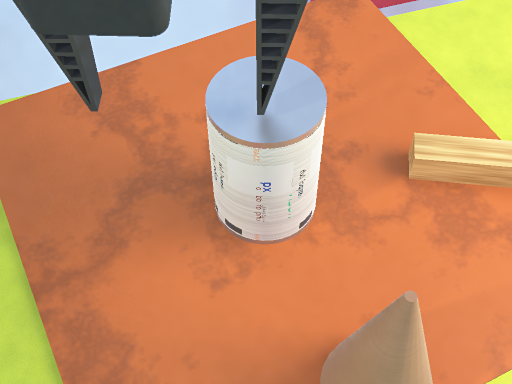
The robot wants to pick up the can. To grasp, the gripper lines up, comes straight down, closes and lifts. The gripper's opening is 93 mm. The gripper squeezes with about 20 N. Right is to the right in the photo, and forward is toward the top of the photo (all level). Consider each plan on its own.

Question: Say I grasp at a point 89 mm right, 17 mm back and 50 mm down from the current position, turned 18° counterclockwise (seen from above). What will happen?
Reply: A finger hits the can on the way in.

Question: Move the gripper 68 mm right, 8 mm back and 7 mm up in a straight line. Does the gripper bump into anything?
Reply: No

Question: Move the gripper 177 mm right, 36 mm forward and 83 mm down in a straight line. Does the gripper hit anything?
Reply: Yes.

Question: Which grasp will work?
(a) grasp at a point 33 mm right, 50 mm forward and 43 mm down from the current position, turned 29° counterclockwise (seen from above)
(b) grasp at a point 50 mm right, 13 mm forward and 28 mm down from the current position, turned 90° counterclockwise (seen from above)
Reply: (b)

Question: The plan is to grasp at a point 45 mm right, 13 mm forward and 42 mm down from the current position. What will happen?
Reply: It's held firmly, and lifts cleanly.

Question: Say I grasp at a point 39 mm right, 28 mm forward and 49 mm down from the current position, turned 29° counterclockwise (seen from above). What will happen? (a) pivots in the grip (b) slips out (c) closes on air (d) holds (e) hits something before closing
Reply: d

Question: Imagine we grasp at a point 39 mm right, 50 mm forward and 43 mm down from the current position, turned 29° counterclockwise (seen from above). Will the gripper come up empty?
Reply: Yes

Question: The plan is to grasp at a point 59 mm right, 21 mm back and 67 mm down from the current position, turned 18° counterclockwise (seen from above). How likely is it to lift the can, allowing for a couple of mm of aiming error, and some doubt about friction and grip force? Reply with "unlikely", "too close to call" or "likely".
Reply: too close to call

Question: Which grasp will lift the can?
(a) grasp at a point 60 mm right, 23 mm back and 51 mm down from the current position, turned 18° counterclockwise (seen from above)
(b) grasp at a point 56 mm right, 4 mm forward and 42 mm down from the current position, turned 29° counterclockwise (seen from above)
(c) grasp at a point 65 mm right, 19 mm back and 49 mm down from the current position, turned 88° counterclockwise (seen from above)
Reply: (b)

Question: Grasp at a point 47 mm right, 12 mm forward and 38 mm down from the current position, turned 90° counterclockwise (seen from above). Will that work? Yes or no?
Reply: Yes
